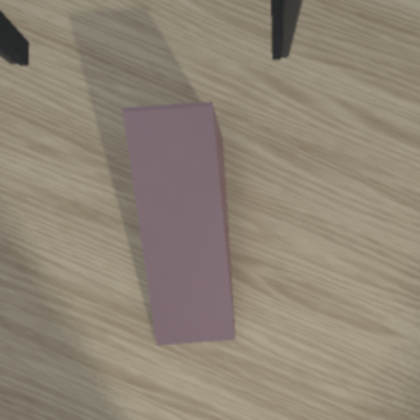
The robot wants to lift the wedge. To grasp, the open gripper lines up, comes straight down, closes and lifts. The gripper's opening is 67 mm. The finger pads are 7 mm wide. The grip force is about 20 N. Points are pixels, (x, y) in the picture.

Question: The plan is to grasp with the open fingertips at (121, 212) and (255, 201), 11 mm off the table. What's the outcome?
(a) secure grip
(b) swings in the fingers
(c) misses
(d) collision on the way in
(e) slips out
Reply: a
